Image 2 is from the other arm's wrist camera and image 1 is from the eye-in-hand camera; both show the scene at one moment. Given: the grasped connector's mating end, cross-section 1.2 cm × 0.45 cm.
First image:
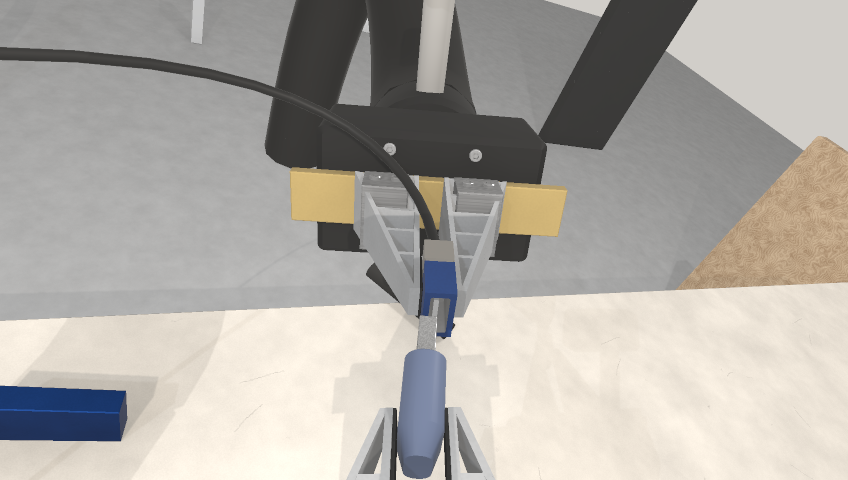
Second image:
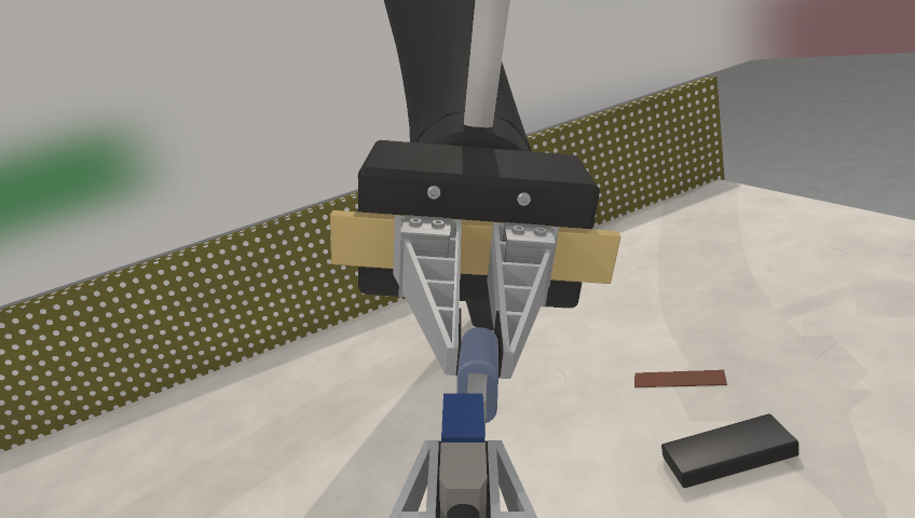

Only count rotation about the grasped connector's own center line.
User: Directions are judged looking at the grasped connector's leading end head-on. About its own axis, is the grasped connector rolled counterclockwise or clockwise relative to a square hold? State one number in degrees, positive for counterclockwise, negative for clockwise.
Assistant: 4
